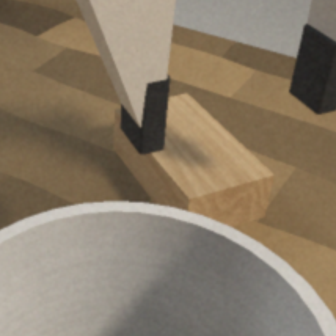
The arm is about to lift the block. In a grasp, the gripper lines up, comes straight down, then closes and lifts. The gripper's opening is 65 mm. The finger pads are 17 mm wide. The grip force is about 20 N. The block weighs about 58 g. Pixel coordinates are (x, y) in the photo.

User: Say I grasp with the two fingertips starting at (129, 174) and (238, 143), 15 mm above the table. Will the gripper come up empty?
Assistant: No.
